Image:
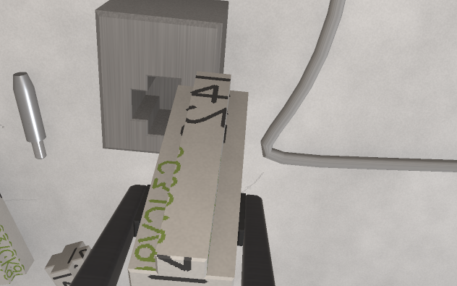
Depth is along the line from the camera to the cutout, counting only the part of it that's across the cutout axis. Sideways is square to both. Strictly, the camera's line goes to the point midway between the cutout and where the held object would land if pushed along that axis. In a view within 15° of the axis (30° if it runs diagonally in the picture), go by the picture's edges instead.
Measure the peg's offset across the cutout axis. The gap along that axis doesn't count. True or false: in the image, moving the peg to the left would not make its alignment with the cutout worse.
True
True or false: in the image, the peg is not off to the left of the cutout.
True
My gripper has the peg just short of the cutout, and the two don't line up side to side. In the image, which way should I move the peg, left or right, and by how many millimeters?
Left, 16 mm
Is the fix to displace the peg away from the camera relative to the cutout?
Yes
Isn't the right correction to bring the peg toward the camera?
No
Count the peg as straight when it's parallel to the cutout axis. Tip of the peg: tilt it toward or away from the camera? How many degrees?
Away, 13°
